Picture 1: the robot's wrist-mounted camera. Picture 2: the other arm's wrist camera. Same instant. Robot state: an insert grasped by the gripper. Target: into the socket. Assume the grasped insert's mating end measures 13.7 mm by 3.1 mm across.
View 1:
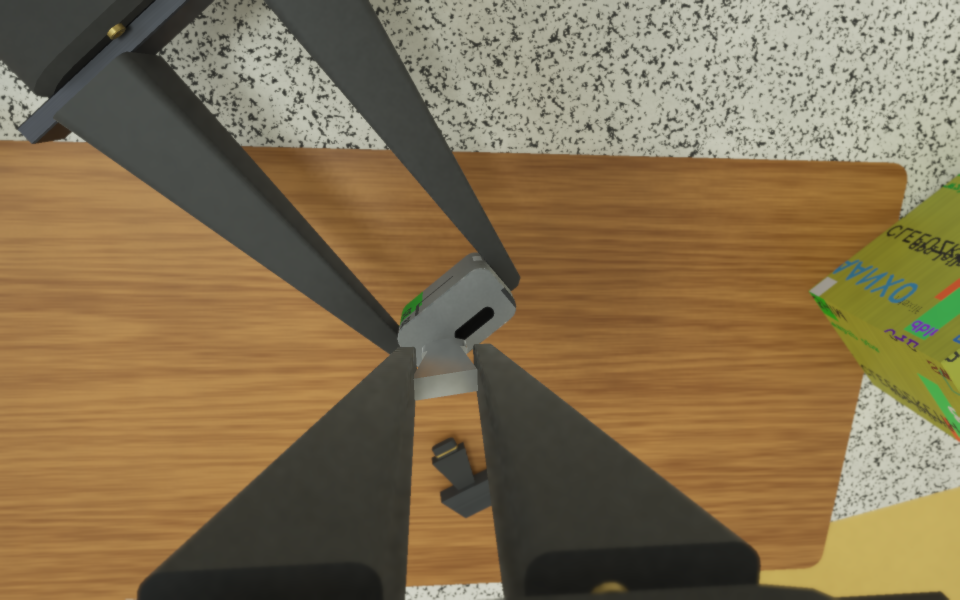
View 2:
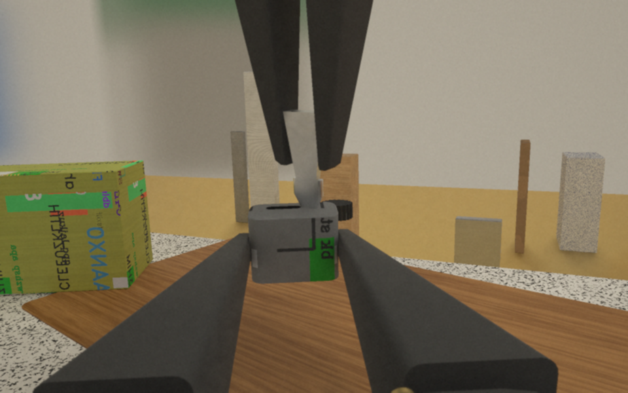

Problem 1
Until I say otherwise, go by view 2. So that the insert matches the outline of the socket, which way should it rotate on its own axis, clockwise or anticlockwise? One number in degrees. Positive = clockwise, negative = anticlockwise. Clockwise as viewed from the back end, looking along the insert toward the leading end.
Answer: -31
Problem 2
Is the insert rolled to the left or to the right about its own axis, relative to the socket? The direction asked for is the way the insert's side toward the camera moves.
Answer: left
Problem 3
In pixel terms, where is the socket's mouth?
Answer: [283, 207]
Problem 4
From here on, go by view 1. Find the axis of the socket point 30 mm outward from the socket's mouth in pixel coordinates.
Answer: [480, 353]
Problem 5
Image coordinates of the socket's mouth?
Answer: [474, 323]
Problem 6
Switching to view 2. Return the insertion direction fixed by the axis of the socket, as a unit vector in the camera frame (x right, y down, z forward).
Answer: [0.03, 0.96, 0.29]
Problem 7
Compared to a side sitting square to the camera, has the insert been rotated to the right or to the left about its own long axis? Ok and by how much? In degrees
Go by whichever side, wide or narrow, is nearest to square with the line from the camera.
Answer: 29 deg left
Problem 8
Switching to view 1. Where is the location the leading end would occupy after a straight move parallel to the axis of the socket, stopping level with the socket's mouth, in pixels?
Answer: [444, 341]
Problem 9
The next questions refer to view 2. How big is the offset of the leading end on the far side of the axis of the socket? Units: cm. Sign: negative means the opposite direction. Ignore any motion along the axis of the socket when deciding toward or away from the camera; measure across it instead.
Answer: -0.16
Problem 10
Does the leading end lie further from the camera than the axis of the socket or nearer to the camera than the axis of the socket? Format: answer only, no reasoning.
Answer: nearer
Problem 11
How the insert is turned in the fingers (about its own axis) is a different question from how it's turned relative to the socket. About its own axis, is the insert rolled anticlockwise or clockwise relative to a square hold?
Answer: anticlockwise
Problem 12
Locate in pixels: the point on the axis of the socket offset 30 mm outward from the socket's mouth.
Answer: [280, 137]
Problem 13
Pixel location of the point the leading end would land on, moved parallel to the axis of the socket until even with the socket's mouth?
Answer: [308, 207]
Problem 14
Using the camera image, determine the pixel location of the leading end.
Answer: [308, 207]
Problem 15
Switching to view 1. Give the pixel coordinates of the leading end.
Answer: [444, 341]
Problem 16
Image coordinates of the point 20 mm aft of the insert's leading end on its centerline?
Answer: [444, 360]
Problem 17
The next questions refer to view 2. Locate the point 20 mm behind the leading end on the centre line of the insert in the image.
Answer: [307, 161]
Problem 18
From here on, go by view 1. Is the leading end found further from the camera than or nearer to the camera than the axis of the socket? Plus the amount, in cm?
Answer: 0.45 cm further
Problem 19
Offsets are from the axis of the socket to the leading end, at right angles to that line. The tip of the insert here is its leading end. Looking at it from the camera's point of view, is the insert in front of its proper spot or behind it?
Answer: behind
